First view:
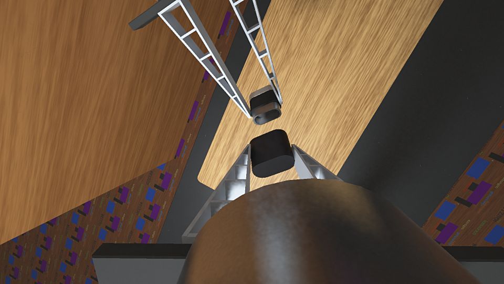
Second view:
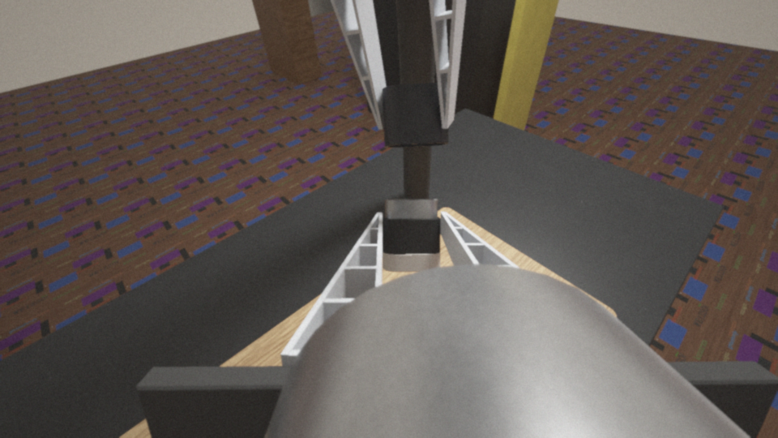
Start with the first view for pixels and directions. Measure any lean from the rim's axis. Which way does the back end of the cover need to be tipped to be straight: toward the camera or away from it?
The back end needs to be tipped away from the camera.

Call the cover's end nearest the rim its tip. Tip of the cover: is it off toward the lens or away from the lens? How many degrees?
Away from the lens, 2°

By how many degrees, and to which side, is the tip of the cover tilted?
2° to the left

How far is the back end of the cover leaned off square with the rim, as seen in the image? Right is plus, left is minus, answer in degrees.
2°

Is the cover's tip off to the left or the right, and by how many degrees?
The left, 2°

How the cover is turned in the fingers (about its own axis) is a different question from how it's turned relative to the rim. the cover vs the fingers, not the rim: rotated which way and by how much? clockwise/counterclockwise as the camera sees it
counterclockwise, 26°

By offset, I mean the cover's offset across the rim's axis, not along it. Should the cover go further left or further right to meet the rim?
right

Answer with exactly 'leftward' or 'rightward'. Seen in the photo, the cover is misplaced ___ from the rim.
leftward
